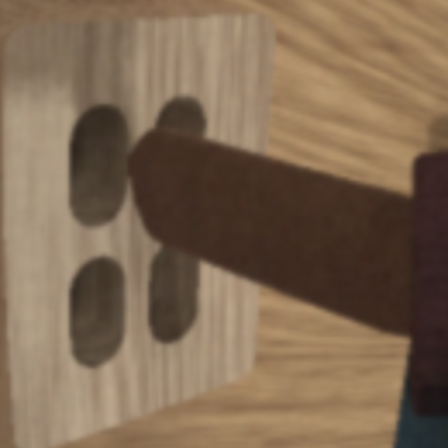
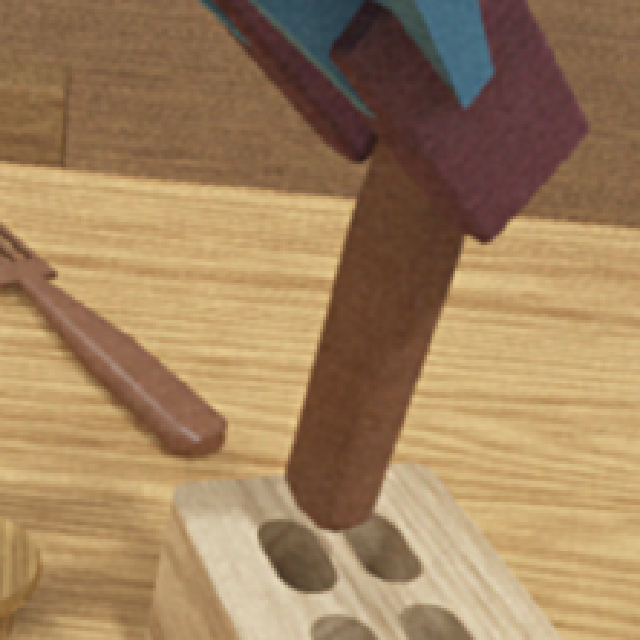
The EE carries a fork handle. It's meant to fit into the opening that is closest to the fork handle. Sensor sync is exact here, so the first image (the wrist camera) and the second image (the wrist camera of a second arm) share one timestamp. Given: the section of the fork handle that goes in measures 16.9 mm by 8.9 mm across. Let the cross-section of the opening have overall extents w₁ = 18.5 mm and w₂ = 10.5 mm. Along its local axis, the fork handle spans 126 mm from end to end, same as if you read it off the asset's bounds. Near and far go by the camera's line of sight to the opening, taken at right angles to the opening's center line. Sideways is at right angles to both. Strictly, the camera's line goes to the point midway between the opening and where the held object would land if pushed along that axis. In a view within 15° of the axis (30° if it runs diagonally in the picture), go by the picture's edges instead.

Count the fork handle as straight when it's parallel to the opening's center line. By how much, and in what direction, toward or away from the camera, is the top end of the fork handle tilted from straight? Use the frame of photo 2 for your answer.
2° away from the camera
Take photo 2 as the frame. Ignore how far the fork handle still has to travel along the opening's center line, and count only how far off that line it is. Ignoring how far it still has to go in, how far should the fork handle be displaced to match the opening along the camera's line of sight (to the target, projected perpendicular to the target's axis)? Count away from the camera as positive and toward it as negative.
-1.3 mm
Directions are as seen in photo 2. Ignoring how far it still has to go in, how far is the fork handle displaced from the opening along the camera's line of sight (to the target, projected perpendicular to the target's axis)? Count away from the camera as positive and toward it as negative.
+1.3 mm
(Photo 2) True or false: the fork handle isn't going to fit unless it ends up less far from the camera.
True
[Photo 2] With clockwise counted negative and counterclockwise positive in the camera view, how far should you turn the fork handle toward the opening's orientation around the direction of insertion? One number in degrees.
-13°
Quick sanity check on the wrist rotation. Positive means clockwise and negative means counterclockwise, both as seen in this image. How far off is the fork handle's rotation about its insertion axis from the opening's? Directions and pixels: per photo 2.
-13°
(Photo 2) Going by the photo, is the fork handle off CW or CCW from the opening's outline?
It's off 13° CCW.
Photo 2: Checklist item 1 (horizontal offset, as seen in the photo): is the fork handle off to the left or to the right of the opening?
Right
